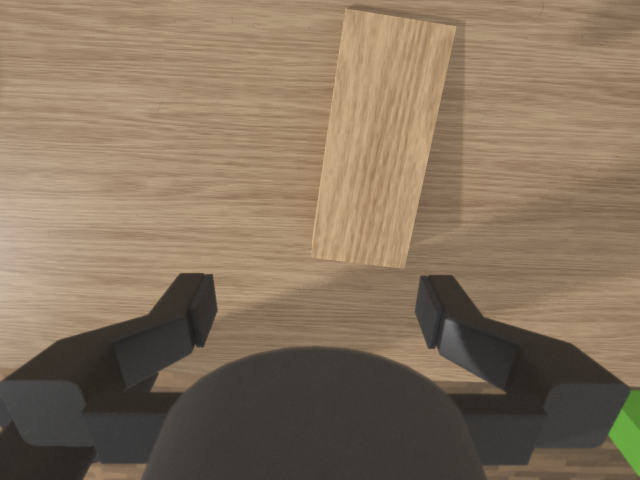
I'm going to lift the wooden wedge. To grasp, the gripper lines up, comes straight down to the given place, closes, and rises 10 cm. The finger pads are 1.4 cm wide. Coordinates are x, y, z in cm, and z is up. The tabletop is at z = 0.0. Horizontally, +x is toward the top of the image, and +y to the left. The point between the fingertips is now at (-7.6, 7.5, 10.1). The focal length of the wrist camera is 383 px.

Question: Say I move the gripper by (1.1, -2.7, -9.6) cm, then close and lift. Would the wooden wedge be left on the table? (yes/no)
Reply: no

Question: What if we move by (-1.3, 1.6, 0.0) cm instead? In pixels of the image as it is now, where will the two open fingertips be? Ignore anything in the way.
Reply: (173, 323) and (366, 324)

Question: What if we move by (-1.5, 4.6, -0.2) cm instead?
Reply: (88, 324) and (276, 325)

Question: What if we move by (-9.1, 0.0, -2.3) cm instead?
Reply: (250, 421) and (384, 422)

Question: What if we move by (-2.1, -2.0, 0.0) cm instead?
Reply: (280, 341) and (466, 343)
